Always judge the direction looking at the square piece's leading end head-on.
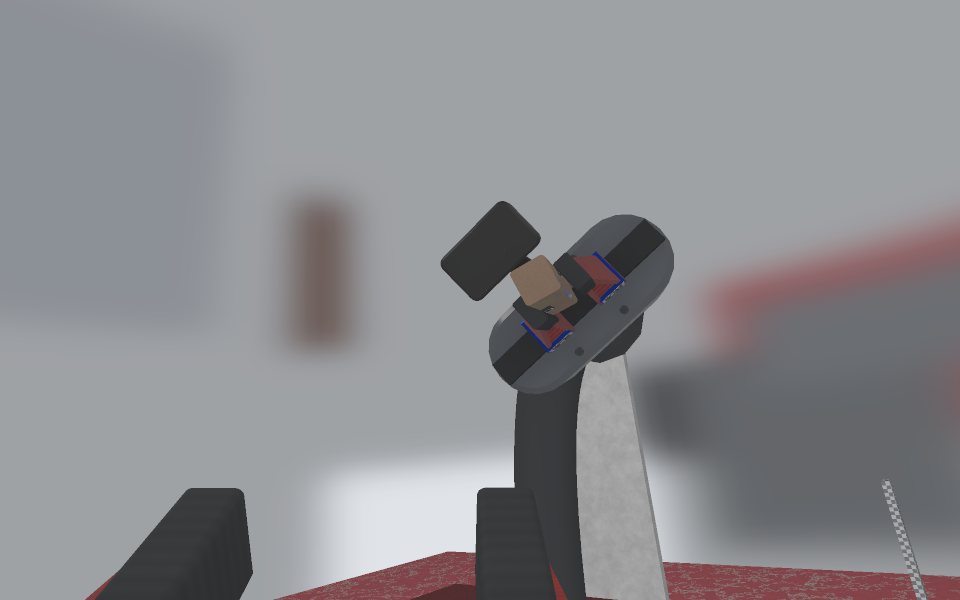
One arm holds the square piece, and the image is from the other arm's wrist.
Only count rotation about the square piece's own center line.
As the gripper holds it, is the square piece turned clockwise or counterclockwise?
clockwise
